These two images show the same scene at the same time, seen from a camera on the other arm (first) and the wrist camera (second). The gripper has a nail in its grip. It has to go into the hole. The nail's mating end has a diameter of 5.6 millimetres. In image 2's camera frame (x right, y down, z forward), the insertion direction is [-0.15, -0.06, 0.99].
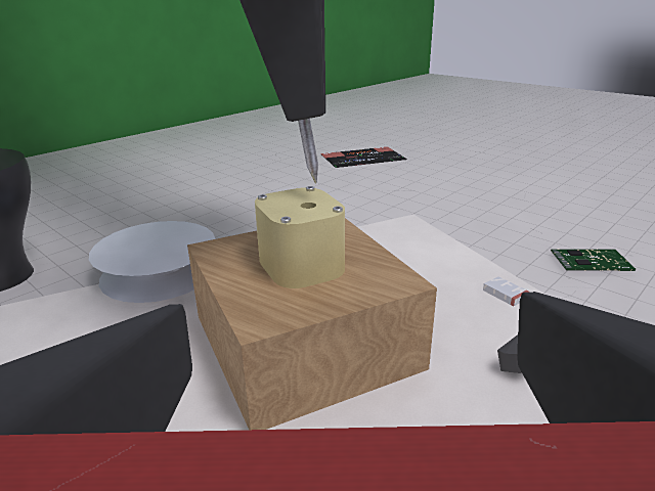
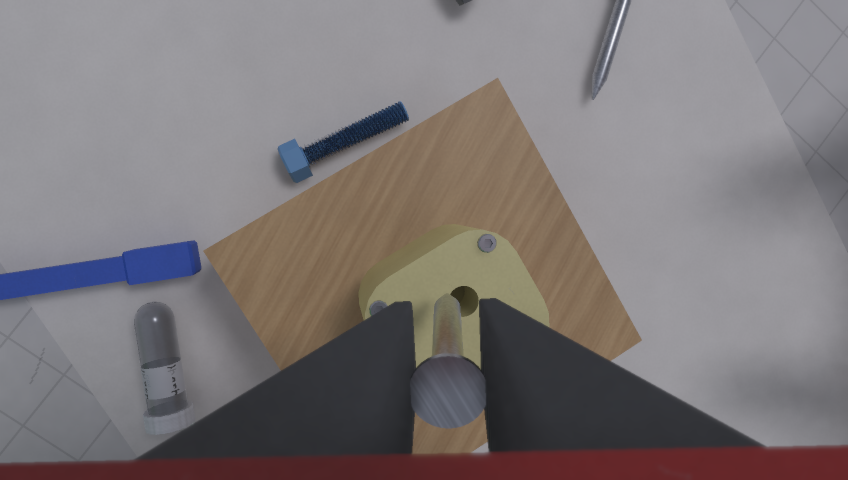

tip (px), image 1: [316, 183]
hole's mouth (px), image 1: [308, 205]
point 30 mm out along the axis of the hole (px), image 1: [306, 143]
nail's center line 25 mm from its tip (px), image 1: [305, 130]
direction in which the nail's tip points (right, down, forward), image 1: [0.18, 0.95, 0.25]
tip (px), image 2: [447, 294]
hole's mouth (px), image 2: [463, 301]
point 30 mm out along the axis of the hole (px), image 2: [497, 327]
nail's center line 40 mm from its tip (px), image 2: [447, 377]
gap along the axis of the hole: 9 mm
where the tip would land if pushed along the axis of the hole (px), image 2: [439, 288]
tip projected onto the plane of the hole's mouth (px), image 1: [316, 200]
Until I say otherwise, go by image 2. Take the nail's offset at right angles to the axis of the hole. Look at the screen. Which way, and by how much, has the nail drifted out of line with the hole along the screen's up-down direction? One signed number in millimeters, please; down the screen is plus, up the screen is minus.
-3 mm
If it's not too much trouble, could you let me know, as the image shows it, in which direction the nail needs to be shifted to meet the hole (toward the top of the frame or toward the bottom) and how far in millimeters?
Toward the bottom of the frame, 3 mm
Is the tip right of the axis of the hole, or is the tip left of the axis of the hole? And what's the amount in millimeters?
left, 6 mm
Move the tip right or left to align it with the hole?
right
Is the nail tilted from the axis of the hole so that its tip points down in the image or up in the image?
up
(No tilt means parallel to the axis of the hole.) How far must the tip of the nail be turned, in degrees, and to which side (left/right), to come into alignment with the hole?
11 degrees, left
